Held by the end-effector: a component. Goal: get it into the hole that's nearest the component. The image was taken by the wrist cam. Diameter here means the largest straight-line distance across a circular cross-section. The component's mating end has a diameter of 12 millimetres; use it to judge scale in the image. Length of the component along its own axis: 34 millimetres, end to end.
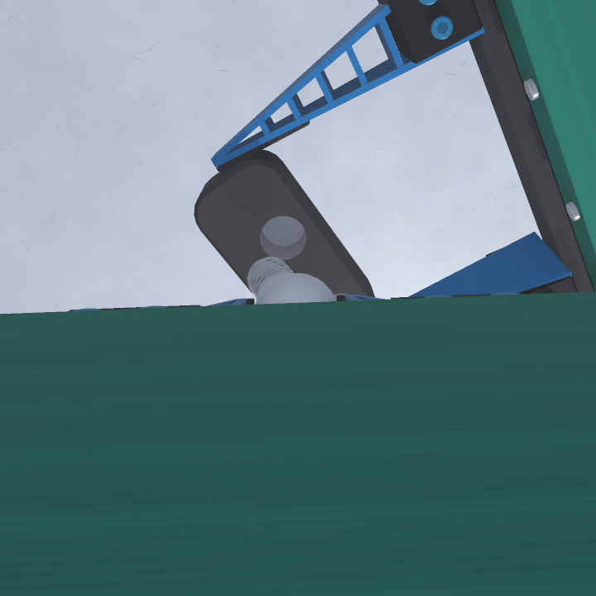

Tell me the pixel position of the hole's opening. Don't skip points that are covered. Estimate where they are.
(283, 238)
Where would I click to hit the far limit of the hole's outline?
(282, 259)
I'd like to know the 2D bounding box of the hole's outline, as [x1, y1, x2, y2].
[260, 216, 306, 259]
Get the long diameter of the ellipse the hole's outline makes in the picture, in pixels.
46 px
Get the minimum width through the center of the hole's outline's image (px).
44 px
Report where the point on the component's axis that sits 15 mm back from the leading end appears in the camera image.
(284, 298)
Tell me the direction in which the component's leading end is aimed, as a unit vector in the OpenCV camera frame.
[-0.31, -0.39, 0.87]
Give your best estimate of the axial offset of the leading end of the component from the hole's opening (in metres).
0.0130 m
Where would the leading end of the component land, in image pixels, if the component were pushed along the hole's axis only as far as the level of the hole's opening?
(269, 259)
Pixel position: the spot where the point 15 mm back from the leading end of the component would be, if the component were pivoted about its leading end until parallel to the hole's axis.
(266, 300)
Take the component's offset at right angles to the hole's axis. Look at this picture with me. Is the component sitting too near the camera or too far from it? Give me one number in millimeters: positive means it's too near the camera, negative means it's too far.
-6.6 mm
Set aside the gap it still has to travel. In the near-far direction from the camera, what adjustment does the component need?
Move it nearer the camera.
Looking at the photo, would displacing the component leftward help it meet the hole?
No
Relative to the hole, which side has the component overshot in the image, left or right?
Left
